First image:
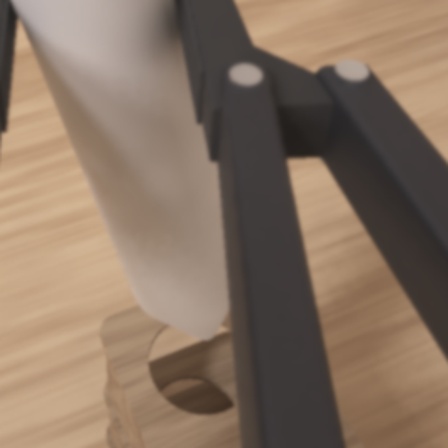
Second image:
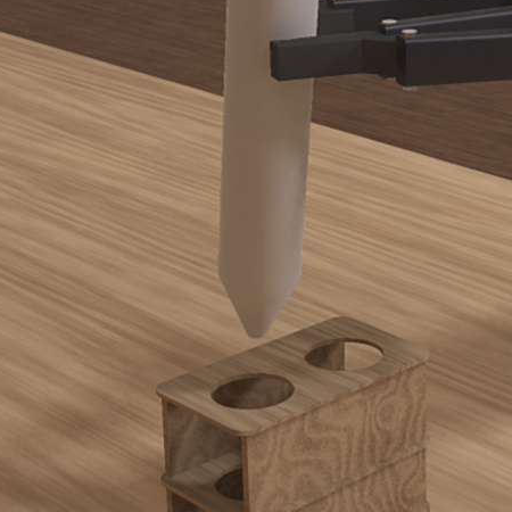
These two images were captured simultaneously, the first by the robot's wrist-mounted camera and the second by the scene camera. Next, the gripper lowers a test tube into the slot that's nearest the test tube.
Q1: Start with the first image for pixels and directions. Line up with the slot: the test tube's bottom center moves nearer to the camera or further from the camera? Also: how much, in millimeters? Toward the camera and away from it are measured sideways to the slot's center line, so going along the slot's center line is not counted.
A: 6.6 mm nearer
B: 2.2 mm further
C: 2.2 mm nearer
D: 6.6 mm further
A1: B
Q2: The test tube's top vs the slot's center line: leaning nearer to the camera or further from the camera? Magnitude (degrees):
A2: 3° nearer
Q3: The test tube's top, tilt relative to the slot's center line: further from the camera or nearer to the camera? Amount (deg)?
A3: 3° nearer
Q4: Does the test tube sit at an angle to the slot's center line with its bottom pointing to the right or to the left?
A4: Right
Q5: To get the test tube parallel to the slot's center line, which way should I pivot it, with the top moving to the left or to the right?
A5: Right
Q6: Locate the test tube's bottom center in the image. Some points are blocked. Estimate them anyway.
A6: x=204, y=327
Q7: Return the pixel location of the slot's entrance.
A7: x=199, y=362
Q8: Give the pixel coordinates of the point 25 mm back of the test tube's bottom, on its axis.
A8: x=186, y=272
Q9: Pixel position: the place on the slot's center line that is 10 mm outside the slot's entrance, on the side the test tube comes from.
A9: x=201, y=343
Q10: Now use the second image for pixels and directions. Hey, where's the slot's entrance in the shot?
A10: x=252, y=390
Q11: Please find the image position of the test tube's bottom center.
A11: x=256, y=332
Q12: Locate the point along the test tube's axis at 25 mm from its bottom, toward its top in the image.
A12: x=259, y=272
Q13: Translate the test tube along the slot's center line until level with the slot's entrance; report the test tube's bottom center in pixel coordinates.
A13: x=258, y=389
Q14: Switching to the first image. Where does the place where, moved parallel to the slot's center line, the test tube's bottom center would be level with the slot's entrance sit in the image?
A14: x=201, y=370
